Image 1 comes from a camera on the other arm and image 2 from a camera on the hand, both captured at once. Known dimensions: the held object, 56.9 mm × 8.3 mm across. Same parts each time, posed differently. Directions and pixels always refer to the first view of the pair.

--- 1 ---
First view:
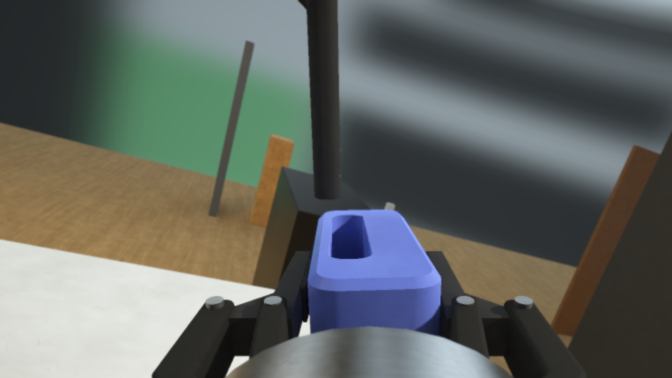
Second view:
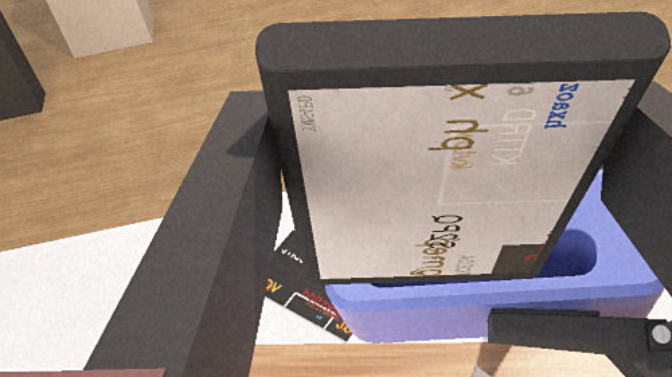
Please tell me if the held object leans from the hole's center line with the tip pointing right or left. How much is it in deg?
0°
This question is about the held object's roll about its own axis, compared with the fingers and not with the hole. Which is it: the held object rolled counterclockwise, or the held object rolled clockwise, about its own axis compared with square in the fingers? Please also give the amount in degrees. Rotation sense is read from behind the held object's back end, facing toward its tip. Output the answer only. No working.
1° counterclockwise
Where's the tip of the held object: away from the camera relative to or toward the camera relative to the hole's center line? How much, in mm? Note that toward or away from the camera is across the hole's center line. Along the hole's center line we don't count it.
13 mm away
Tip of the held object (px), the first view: (328, 175)
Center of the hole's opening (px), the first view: (348, 232)
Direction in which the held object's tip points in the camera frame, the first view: [-0.01, 0.91, 0.42]

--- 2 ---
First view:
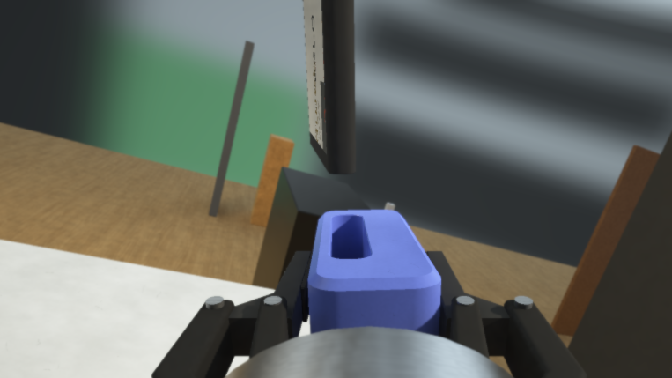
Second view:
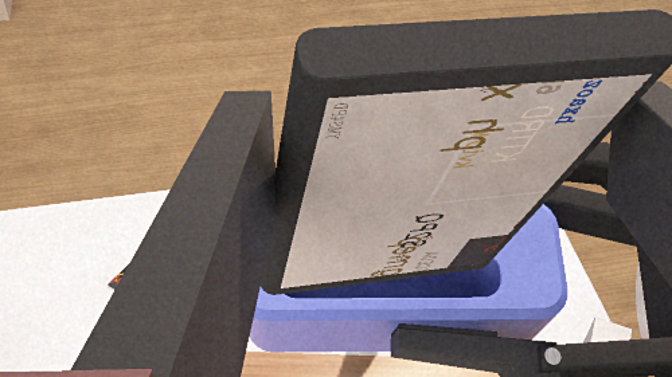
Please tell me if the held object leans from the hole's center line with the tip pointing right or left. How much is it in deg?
0°
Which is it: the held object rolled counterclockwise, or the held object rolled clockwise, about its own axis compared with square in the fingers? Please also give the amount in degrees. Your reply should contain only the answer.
9° counterclockwise
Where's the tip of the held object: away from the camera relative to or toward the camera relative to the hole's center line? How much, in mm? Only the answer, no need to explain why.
6 mm away
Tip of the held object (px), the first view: (329, 155)
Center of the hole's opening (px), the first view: (348, 232)
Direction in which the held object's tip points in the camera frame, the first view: [0.00, 0.92, 0.39]

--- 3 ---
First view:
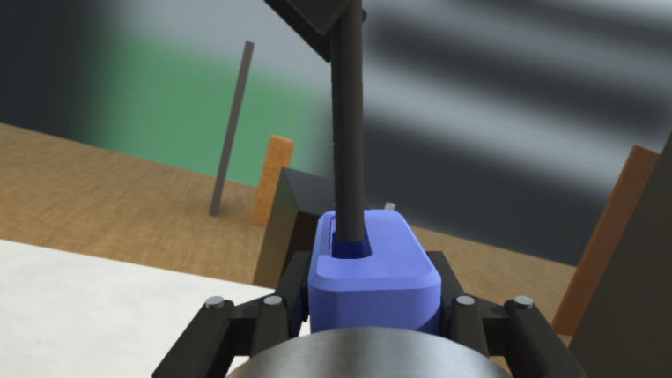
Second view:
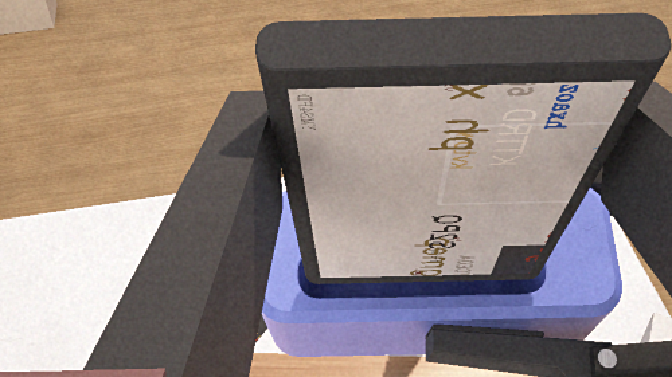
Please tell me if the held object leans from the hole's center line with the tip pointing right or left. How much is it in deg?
0°
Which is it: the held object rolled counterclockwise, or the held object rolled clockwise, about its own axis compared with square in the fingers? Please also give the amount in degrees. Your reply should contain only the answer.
0°
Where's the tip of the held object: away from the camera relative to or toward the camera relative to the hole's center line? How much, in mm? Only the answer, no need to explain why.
0 mm
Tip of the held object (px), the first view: (348, 220)
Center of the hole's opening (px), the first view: (348, 232)
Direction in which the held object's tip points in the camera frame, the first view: [0.01, 0.96, 0.29]

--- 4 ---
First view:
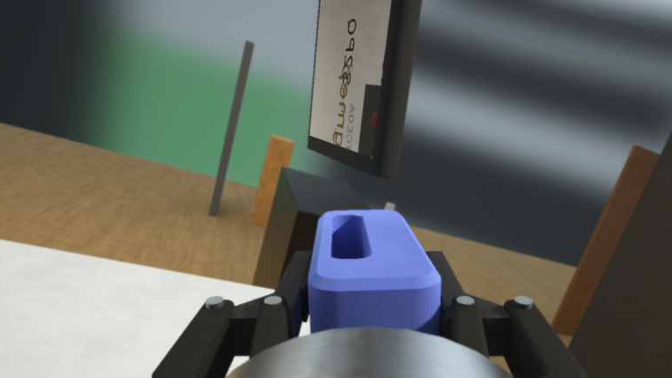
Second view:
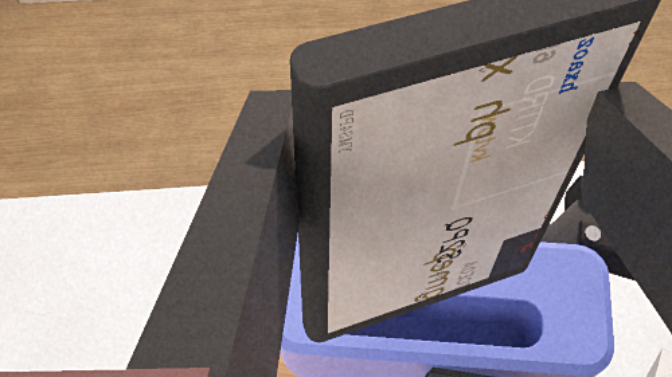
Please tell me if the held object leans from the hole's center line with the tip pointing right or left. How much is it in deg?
7° left
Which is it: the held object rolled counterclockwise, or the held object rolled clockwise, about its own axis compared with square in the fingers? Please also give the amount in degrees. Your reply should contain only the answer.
19° counterclockwise
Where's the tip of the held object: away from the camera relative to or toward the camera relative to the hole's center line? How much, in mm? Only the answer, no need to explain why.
3 mm away
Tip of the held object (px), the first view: (346, 160)
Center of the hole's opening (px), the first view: (348, 232)
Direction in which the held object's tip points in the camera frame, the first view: [-0.12, 0.94, 0.32]

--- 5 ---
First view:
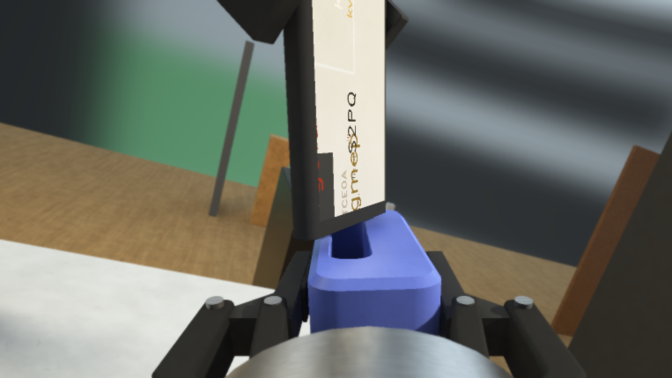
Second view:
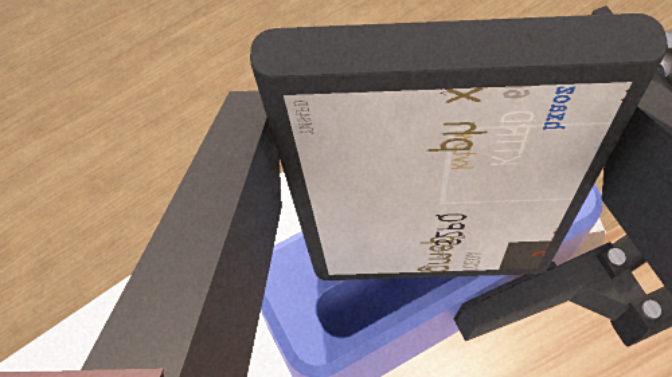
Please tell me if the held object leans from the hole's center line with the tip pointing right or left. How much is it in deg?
0°
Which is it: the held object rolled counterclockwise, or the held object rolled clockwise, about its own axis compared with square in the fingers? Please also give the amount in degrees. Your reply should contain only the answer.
0°
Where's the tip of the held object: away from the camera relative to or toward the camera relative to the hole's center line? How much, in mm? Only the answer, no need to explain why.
0 mm
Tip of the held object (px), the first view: (346, 223)
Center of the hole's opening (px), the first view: (348, 232)
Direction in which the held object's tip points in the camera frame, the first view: [0.01, 0.97, 0.25]

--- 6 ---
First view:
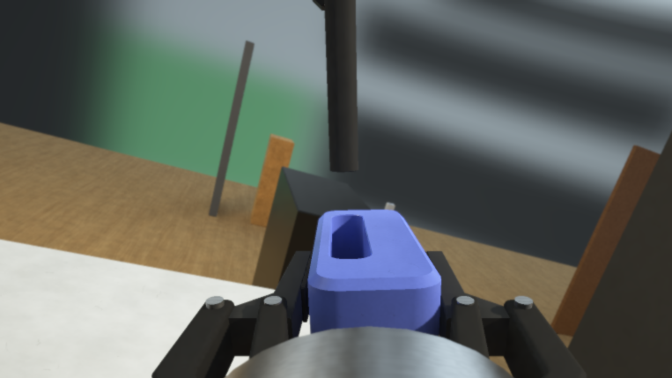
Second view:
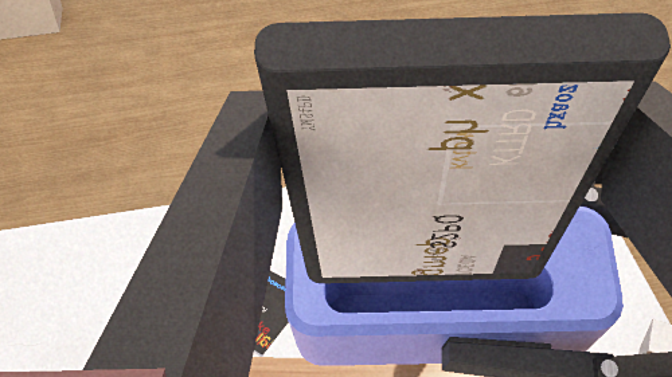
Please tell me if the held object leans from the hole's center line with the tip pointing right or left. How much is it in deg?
0°
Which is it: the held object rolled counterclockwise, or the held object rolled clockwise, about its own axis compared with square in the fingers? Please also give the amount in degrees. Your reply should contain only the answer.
0°
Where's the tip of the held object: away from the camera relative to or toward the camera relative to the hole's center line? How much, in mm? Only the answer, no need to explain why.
5 mm away
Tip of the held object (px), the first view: (343, 162)
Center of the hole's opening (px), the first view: (348, 232)
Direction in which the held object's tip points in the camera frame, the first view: [0.01, 0.96, 0.29]
